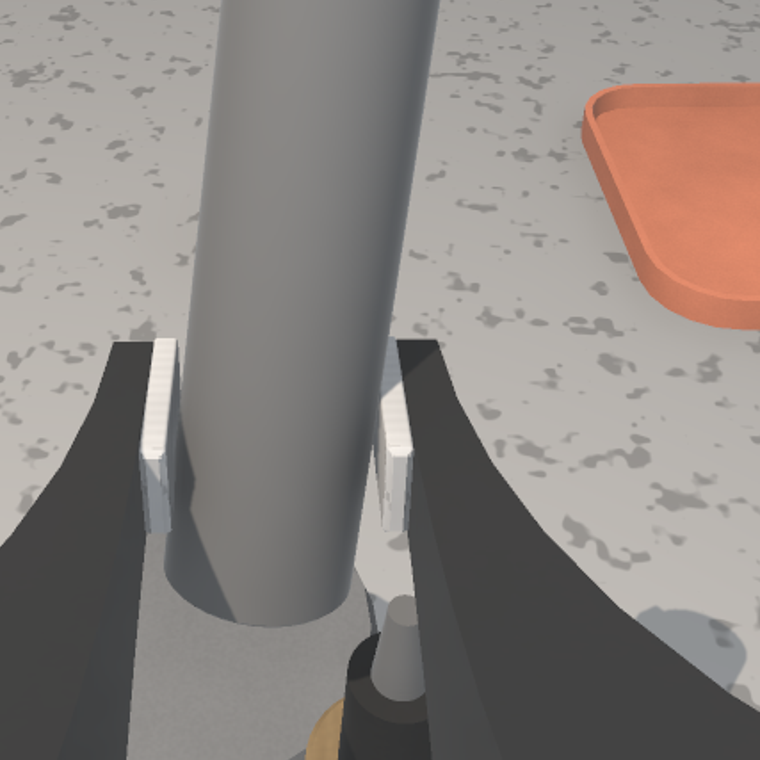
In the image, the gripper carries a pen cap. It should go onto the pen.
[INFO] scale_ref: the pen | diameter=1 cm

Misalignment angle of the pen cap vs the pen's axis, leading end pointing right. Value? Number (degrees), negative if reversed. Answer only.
-6
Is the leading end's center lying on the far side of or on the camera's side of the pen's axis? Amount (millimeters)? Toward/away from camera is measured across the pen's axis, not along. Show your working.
Leading end at [257, 572], pen at [406, 610]
Gap along the axis ≈ 2.7 mm
Pushed straight on, it lands at [257, 594]
Its miss has a component of 7.8 px away from the camera
Scale that way ≈ 10.33 px/mm
Offset = 7.8 / 10.33 = 0.8 mm
Answer: 0.8 mm to the far side
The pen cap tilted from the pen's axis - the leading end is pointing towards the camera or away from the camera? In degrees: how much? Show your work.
If it were straight, the pen cap would be seen about 38° from end-on
It's seen about 58° from end-on
Its tail end leans 58 - 38 = 20° away from the camera, so its leading end points towards the camera
Answer: 20° towards
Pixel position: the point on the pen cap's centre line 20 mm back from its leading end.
[286, 340]
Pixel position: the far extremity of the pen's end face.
[405, 594]
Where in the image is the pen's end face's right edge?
[425, 611]
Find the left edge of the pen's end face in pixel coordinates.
[387, 609]
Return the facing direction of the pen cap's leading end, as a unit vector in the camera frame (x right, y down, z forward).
[-0.11, 0.96, 0.27]
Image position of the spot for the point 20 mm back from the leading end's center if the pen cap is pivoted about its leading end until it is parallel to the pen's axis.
[252, 388]
